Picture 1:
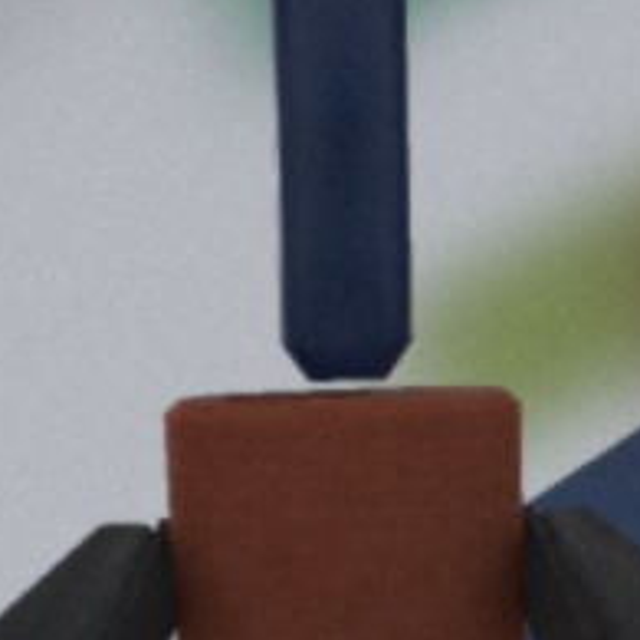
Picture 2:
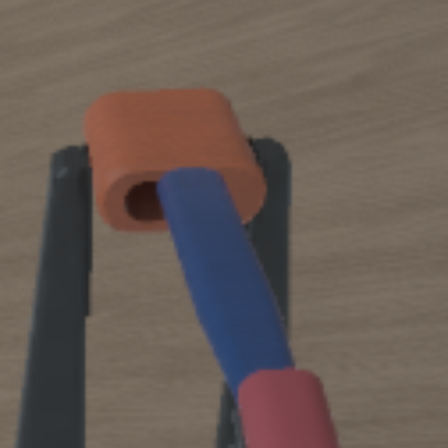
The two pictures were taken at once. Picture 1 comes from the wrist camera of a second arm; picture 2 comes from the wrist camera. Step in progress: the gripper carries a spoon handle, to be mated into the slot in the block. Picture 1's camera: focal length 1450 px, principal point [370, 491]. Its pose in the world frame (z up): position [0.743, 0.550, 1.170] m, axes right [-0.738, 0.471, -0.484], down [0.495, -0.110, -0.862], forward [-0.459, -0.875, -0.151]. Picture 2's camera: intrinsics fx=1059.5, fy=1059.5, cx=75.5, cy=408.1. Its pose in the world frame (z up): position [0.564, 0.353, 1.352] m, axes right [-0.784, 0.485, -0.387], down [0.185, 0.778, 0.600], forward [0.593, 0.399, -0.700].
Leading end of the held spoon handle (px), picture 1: [347, 380]
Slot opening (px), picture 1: [298, 396]
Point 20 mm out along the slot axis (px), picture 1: [290, 196]
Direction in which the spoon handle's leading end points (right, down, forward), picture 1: [0.02, 0.99, 0.13]
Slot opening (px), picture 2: [161, 201]
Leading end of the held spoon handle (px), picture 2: [187, 177]
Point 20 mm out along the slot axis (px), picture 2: [175, 250]
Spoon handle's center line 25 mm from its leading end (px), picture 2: [209, 236]
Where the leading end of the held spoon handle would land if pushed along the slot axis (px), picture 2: [186, 175]
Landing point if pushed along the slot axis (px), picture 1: [347, 389]
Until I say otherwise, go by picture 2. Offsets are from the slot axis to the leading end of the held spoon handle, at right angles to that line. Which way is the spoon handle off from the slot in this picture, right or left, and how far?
Right, 7 mm
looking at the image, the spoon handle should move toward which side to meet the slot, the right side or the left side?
the left side
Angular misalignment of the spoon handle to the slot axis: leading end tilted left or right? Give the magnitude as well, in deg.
1° left
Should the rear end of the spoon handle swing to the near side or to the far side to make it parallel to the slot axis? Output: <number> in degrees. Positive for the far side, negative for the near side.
1
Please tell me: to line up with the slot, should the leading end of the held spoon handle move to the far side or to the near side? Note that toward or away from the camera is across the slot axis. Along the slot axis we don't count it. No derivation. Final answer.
Far side
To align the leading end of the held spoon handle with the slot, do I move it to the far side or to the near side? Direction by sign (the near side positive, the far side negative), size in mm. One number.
-4
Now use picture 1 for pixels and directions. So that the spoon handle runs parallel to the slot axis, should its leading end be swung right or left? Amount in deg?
1° right
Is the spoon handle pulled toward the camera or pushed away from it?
pushed
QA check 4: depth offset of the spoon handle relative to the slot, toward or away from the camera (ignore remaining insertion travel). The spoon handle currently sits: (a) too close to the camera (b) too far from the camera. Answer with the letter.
b
